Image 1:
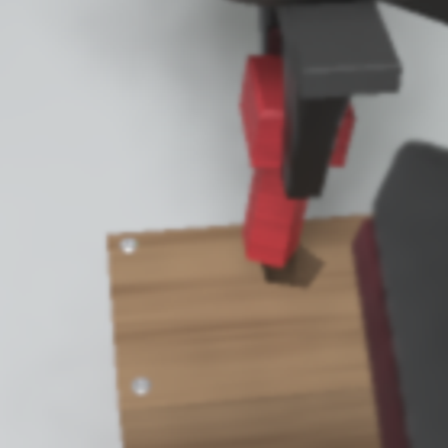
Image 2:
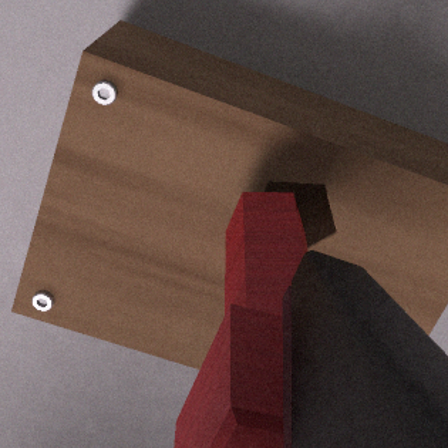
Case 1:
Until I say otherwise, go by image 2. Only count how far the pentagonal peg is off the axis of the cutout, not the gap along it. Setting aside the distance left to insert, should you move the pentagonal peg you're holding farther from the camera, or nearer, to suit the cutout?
Farther
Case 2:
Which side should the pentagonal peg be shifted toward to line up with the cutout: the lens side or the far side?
the far side
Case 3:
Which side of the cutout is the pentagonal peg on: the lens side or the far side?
the lens side
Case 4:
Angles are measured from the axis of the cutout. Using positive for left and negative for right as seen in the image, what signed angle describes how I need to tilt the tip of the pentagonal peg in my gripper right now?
-4.2°
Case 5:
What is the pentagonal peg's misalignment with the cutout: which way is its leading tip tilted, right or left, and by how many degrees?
Left, 4.2 degrees
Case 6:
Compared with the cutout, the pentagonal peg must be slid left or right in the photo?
Right
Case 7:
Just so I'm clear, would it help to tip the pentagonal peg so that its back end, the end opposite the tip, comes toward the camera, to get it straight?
Yes
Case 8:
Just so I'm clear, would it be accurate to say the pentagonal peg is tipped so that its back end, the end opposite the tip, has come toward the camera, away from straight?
No
